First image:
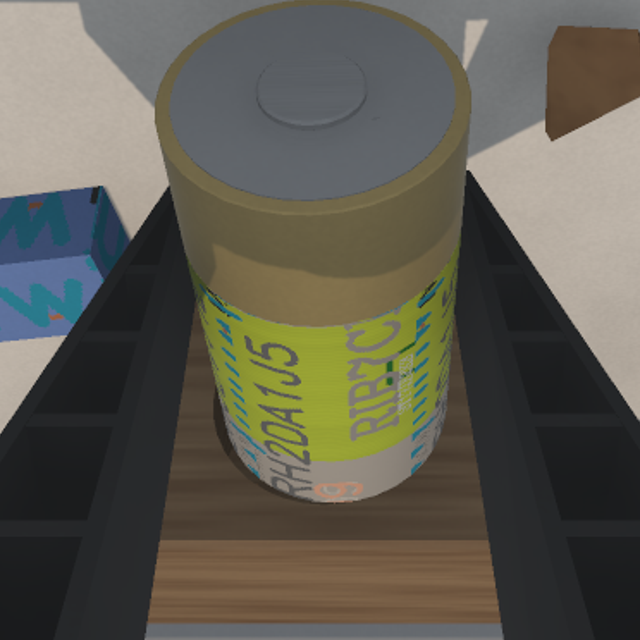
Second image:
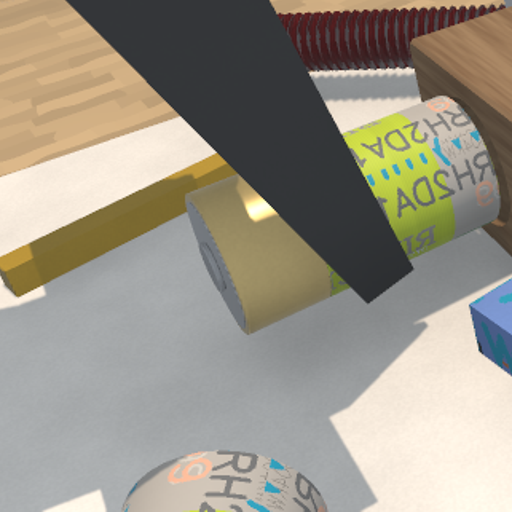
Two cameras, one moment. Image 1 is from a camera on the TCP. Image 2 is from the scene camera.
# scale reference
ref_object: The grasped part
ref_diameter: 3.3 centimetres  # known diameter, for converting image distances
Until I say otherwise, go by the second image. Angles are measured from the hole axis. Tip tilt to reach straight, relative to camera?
2° toward the camera.

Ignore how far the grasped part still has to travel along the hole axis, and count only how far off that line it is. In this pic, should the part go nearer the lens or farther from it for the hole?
Nearer

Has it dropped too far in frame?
No
